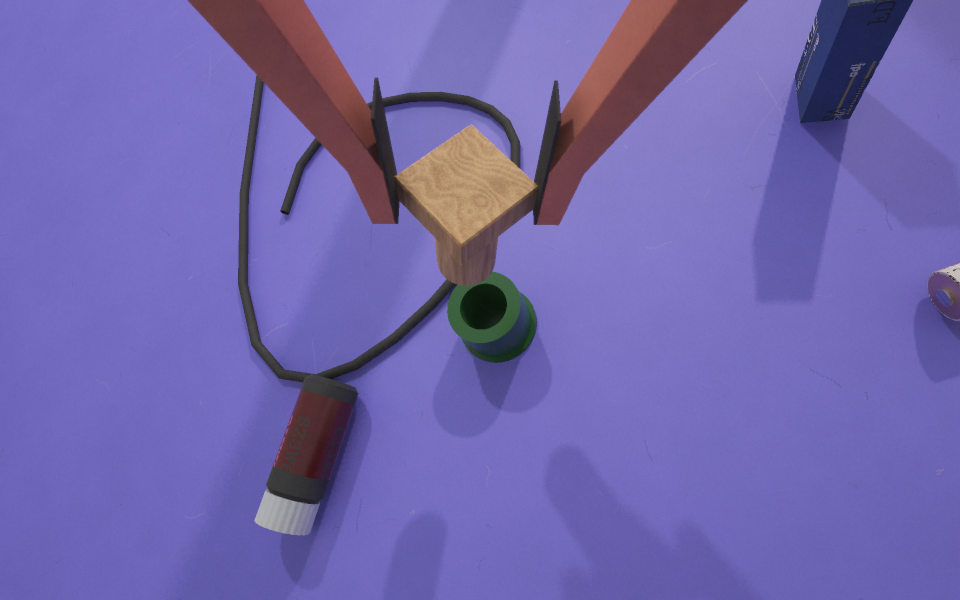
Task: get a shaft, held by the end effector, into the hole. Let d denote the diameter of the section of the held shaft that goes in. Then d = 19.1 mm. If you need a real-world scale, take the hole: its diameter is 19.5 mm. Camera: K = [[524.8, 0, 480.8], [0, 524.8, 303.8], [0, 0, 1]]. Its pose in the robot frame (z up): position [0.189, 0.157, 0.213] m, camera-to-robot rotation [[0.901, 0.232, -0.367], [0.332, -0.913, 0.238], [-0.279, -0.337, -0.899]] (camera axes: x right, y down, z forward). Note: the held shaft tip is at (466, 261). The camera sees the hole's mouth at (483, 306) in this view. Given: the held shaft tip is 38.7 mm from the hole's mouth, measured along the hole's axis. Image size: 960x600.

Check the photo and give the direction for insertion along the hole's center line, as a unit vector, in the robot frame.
[0.00, 0.00, -1.00]
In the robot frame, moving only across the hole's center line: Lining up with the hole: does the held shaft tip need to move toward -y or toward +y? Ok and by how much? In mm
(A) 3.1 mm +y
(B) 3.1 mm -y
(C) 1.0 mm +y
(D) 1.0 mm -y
B
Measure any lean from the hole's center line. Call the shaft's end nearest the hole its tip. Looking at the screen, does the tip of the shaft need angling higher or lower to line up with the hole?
Higher
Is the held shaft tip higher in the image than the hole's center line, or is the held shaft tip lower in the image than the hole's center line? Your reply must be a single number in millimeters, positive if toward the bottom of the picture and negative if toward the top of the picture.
-1.3
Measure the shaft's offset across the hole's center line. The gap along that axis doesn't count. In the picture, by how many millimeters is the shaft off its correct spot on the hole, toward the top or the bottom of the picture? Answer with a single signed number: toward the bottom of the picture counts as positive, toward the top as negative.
-1.3 mm
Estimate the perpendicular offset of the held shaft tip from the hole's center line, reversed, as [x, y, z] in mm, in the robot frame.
[-4.5, -3.1, 0.0]
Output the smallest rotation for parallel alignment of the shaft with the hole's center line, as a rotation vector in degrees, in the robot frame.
[8, -16, 0]
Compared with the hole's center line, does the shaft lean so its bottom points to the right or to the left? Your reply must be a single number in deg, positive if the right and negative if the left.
-18
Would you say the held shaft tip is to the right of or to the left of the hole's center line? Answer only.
Right
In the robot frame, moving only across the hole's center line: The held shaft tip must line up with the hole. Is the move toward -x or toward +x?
-x
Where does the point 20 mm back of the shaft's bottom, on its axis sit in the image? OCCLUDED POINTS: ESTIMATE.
(466, 231)
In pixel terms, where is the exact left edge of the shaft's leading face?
(443, 261)
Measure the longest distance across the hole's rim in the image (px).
49
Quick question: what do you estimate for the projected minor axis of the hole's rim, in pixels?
44
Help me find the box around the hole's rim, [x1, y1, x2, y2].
[460, 283, 506, 329]
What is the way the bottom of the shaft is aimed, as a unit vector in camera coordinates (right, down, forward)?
[-0.03, 0.38, 0.93]
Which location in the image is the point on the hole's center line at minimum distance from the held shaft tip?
(450, 267)
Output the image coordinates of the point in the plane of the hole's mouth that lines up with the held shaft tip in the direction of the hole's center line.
(496, 301)
